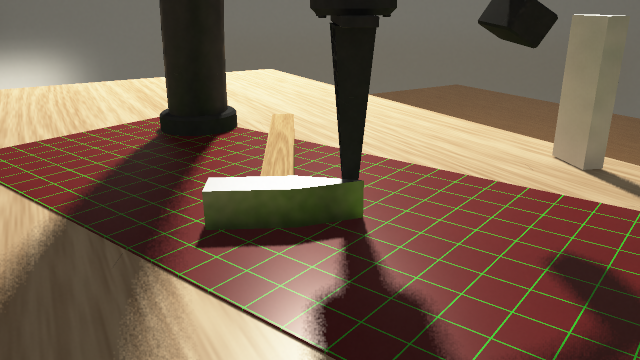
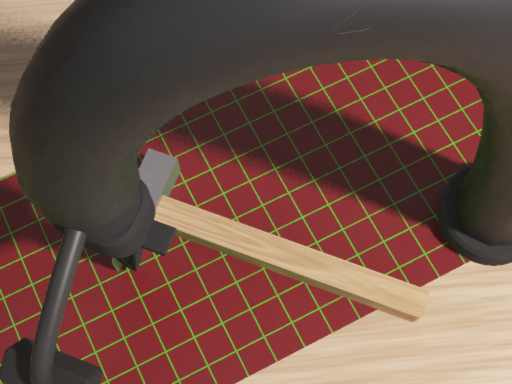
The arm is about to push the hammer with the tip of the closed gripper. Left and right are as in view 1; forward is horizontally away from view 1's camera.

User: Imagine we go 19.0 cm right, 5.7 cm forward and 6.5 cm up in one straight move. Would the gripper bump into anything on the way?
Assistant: No.
